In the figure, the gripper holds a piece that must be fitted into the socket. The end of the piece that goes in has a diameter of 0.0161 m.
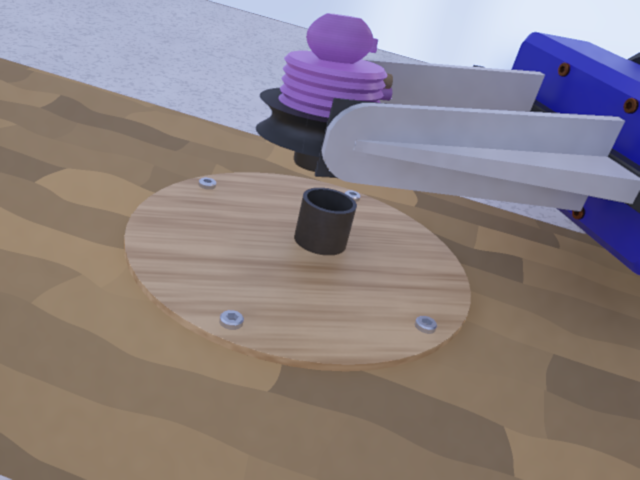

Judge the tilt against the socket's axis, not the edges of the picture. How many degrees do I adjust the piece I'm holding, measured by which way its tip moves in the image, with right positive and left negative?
-3°

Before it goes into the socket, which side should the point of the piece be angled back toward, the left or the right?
It should be angled back toward the left.

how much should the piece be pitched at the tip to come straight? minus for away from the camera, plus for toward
-4°

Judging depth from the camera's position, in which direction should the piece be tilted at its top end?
Toward the camera's position

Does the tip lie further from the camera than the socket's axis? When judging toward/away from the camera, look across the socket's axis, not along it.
no

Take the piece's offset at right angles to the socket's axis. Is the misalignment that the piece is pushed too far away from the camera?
No

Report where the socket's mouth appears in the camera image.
[330, 200]

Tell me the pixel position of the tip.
[319, 164]

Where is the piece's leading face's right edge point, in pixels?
[344, 169]

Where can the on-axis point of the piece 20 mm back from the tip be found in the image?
[330, 99]

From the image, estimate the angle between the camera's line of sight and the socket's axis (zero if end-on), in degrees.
65

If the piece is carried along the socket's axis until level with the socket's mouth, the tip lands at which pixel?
[306, 223]

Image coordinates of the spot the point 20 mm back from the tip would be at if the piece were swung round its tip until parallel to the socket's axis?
[333, 101]
